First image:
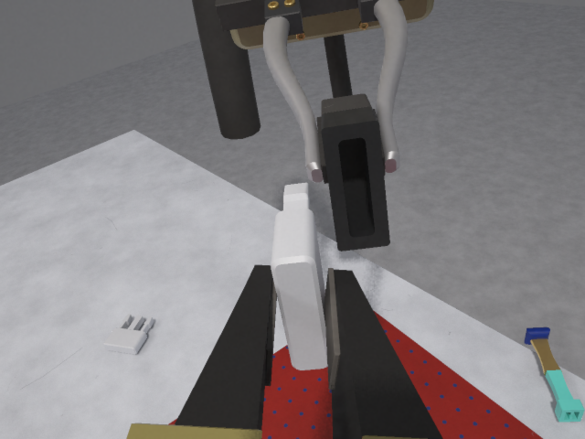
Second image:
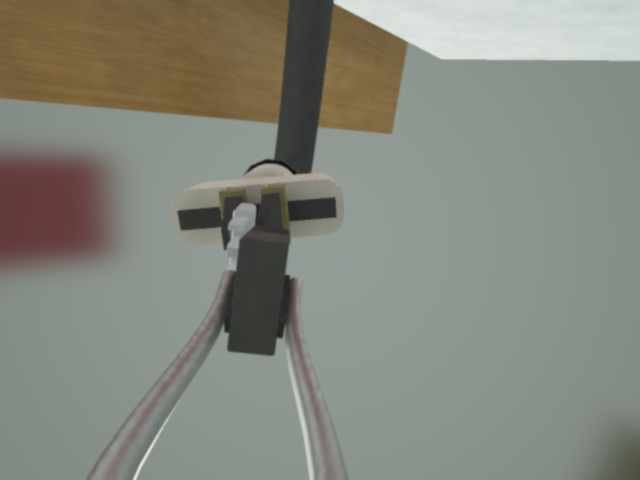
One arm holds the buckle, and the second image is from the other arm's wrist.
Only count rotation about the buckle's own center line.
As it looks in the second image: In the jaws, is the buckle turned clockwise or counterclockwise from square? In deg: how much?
Clockwise, 12°

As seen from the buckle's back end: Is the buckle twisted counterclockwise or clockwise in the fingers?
Counterclockwise

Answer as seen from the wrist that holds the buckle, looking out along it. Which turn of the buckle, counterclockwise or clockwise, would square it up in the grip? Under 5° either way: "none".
Clockwise

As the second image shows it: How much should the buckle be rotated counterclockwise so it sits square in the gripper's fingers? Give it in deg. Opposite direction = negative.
12
